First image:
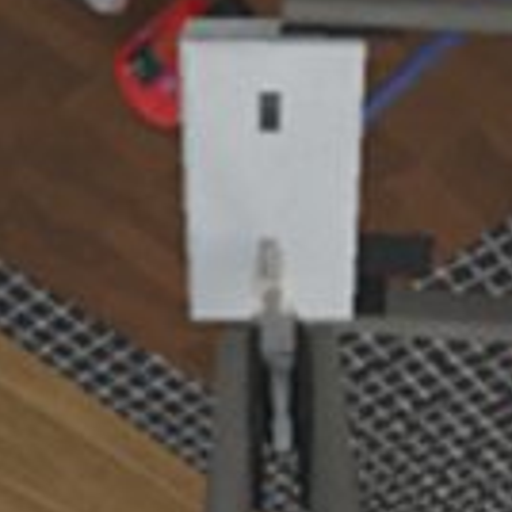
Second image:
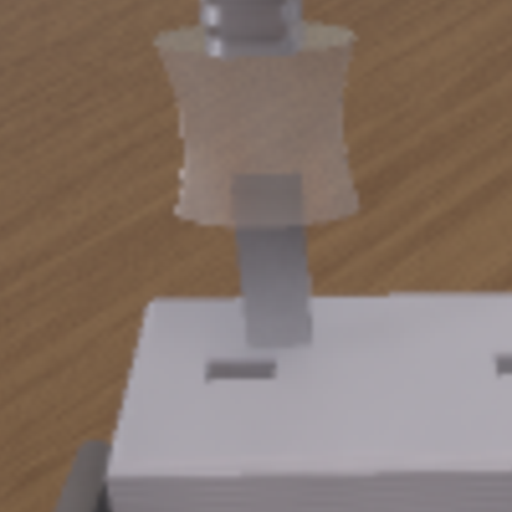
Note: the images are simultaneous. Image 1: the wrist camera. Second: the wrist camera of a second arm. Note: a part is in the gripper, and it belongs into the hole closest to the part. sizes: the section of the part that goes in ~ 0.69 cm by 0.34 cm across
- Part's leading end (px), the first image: (269, 254)
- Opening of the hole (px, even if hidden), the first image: (269, 267)
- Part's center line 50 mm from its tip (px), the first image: (278, 388)
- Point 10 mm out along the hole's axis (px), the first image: (269, 289)
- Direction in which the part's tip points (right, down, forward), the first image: [-0.06, -0.50, 0.86]
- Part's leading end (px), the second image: (280, 339)
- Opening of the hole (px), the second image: (240, 367)
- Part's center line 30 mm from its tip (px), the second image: (257, 70)
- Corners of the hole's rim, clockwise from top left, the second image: (208, 358), (275, 357), (273, 377), (204, 378)
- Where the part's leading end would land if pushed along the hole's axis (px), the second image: (282, 366)
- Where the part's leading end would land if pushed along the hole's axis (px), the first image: (268, 246)
